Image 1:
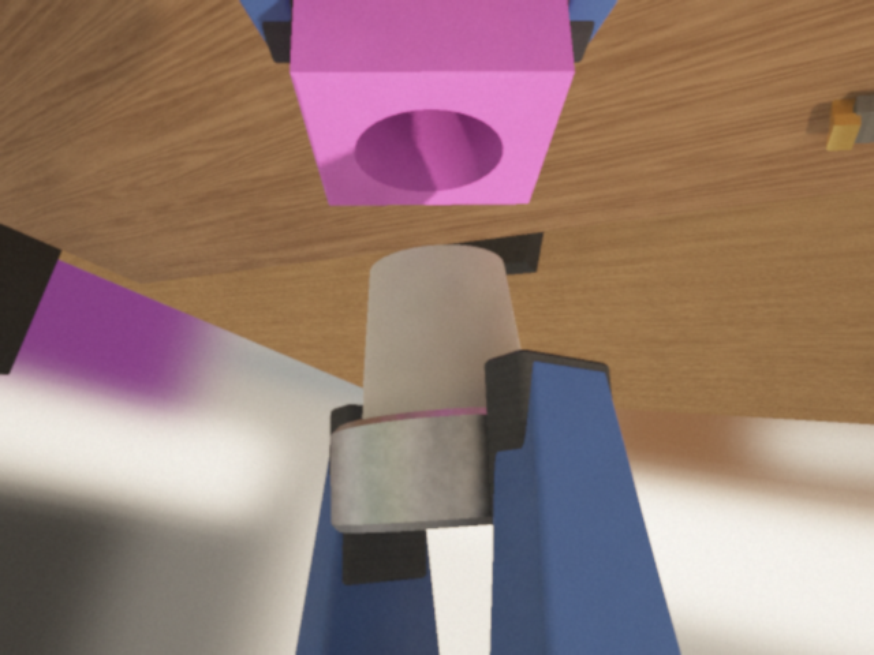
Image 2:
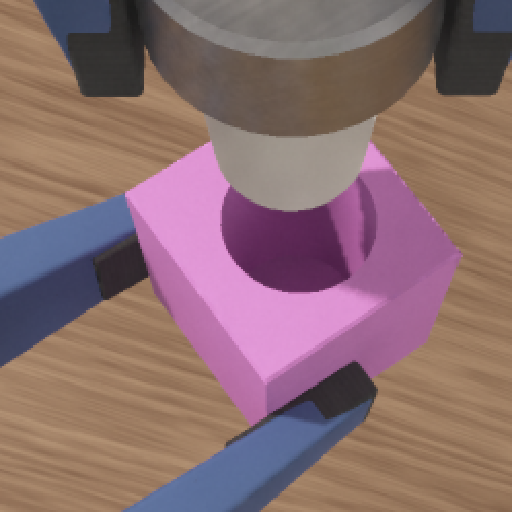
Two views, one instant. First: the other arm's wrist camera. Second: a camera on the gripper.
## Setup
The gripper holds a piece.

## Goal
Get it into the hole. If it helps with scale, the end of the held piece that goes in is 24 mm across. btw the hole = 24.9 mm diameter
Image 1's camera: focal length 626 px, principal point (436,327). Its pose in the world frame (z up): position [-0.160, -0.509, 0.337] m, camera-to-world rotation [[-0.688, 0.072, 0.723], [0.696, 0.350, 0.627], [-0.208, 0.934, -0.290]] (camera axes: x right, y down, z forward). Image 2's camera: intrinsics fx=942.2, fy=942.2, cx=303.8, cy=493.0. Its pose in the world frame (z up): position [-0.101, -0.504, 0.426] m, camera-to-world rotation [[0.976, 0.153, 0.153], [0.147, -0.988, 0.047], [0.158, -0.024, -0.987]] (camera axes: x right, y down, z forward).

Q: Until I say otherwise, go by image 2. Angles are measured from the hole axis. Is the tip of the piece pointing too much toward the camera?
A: Yes

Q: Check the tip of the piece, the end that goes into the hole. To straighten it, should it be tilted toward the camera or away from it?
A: Away from it

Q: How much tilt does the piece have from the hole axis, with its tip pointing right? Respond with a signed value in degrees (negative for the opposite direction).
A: +1

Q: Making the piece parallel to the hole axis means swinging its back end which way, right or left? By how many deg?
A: 1° right

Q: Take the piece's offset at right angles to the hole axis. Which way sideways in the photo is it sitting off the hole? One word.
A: left

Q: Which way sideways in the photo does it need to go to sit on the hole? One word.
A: right
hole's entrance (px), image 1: (429,155)
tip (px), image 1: (436,271)
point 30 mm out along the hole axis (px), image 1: (433,326)
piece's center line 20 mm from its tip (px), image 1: (445,399)
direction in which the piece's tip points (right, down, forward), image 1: [-0.06, -0.96, 0.27]
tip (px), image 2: (290,142)
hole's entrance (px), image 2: (299,220)
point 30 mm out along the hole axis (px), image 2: (304,101)
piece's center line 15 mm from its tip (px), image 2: (290,65)
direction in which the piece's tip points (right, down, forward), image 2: [-0.02, 0.26, 0.97]
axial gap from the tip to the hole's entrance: 21.5 mm
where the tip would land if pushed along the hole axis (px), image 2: (288,222)
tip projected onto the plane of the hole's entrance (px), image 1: (433,149)
